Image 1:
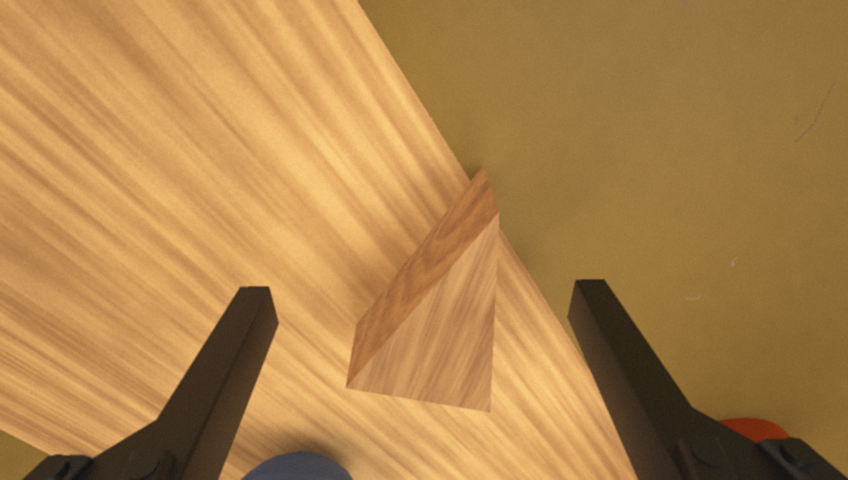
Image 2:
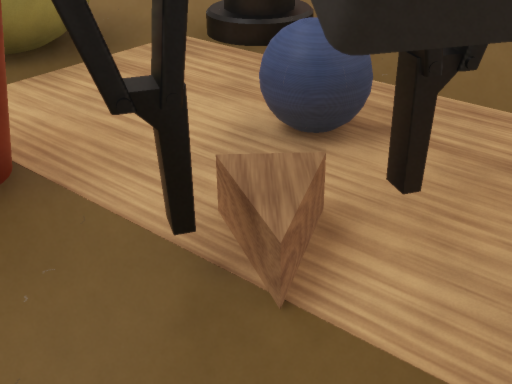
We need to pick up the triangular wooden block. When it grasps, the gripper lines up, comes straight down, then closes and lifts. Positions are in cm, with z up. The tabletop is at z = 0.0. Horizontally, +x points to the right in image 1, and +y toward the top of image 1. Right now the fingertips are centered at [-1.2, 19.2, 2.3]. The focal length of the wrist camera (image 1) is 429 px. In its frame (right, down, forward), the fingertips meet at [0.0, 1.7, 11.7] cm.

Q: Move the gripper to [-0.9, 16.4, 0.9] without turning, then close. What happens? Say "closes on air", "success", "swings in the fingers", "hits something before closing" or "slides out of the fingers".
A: success

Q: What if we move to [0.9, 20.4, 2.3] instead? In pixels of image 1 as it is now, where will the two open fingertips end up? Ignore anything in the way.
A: [348, 269] and [660, 262]
